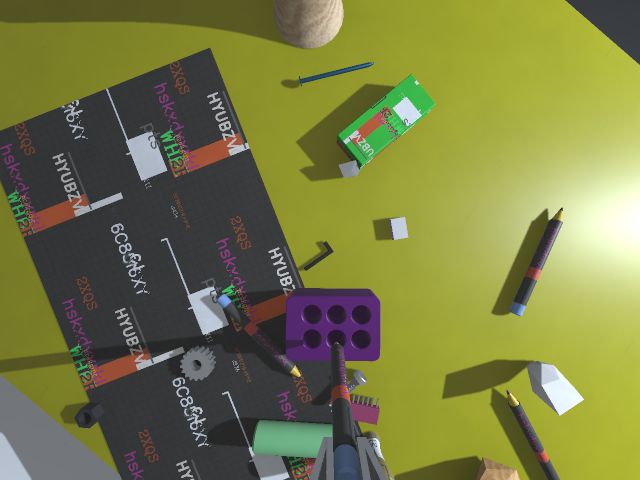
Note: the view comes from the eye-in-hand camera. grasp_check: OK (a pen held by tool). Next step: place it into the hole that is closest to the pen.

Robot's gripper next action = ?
It's lined up and straight, so push it straight in.
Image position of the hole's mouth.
(336, 339)
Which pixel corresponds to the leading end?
(336, 341)
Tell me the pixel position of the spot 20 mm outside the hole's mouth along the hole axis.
(337, 349)
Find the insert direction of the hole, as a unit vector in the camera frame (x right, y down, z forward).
[0.00, -0.01, 1.00]
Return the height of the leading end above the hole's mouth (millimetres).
7 mm
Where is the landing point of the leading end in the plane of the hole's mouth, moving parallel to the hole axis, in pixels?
(336, 338)
